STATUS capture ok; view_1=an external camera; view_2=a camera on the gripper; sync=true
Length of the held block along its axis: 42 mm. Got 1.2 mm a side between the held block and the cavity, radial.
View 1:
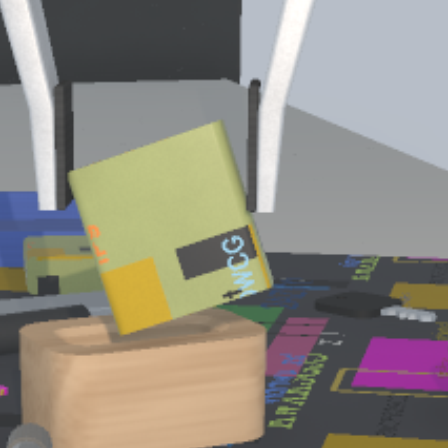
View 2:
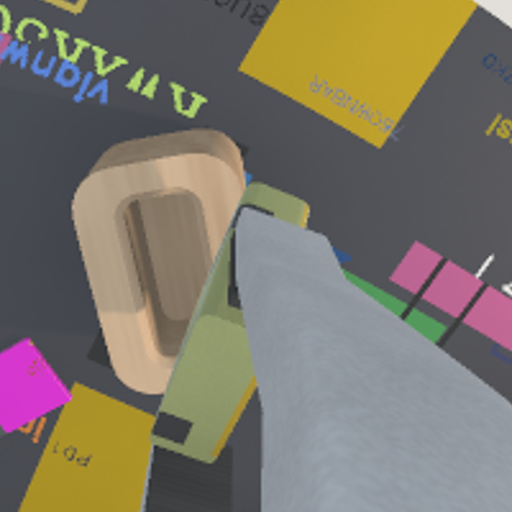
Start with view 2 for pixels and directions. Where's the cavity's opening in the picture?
(172, 282)
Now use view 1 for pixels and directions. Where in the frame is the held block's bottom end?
(196, 308)
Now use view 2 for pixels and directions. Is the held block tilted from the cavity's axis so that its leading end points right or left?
right
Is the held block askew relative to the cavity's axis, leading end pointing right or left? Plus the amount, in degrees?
right, 8.9 degrees
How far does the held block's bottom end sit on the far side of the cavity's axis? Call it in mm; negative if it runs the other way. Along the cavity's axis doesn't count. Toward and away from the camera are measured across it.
-11
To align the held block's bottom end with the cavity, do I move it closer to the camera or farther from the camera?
farther
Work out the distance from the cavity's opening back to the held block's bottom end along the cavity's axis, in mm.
9 mm
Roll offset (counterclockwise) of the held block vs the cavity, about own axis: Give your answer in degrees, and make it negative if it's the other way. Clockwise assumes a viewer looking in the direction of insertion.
-29.4
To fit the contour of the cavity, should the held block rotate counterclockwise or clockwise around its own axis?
counterclockwise
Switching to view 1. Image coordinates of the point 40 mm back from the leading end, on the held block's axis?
(147, 154)
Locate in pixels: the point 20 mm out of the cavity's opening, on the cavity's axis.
(142, 253)
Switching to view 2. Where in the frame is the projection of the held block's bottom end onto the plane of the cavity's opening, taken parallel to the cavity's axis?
(249, 245)
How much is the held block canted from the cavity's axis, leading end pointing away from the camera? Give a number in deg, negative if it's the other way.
-17.1
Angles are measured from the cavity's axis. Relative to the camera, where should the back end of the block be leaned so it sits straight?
Toward the camera
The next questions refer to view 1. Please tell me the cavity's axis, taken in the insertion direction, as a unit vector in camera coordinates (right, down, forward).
[0.01, 0.94, 0.34]
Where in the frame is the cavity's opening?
(142, 329)
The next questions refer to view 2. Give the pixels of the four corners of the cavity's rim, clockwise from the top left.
(119, 205), (191, 192), (221, 354), (156, 363)
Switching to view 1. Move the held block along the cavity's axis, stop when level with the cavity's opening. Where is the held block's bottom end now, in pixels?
(196, 343)
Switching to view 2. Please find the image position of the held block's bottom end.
(249, 259)
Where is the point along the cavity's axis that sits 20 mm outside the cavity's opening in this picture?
(164, 319)
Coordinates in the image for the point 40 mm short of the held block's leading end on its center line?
(209, 389)
